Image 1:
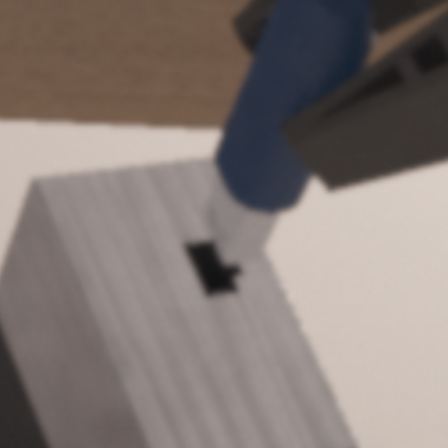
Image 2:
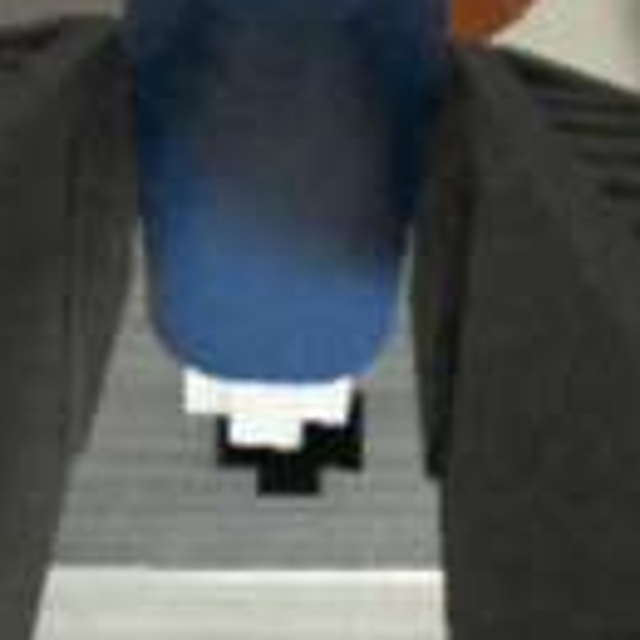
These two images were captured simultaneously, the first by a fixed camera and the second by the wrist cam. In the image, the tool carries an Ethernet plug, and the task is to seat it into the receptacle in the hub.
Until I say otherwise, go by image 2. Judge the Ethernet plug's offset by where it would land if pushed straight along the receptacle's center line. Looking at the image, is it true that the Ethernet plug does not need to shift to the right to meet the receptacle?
No

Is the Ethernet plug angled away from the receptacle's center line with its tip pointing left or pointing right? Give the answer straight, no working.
left

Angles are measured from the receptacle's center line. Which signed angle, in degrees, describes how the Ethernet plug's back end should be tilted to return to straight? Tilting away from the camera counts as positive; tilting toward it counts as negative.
+2°

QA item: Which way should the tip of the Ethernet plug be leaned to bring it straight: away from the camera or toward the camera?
The tip should be leaned 2° toward the camera.
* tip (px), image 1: (230, 237)
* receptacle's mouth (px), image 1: (211, 267)
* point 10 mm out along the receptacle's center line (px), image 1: (227, 231)
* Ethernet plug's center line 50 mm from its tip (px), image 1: (326, 22)
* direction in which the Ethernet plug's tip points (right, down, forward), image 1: [-0.30, 0.60, 0.74]
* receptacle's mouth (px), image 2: (289, 430)
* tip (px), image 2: (268, 376)
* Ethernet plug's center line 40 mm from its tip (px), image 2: (281, 108)
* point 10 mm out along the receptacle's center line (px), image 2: (287, 379)
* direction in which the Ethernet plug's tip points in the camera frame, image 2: [-0.08, 0.42, 0.90]
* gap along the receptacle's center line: 10.2 mm
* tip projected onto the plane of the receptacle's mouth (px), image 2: (271, 428)
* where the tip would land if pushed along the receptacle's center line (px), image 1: (213, 274)
